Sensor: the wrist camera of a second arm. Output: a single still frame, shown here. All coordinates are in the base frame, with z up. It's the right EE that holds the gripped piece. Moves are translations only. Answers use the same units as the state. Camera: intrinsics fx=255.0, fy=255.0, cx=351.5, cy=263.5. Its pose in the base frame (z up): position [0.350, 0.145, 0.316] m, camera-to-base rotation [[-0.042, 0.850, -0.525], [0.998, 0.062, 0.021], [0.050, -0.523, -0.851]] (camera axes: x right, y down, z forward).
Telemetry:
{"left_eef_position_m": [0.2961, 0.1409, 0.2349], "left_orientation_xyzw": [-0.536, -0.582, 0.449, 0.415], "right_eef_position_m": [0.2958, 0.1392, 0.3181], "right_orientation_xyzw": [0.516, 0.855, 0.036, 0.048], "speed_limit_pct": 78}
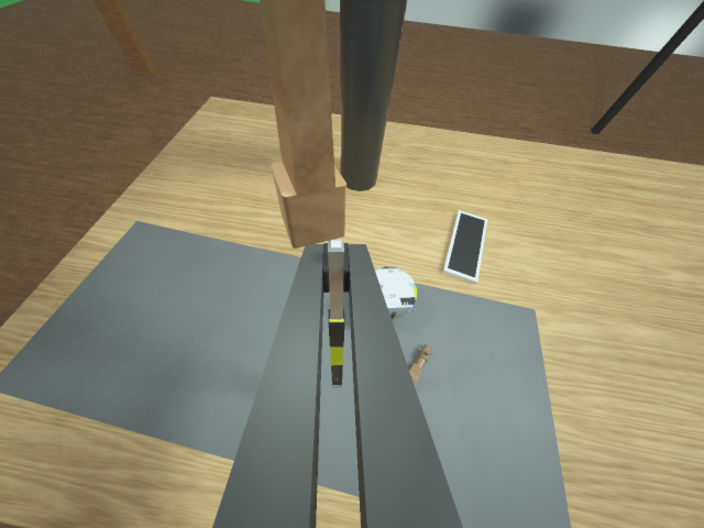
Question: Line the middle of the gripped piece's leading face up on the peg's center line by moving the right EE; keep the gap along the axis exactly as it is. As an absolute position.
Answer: [0.2925, 0.1453, 0.3177]
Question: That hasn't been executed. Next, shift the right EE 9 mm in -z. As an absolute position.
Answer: [0.2958, 0.1392, 0.3091]
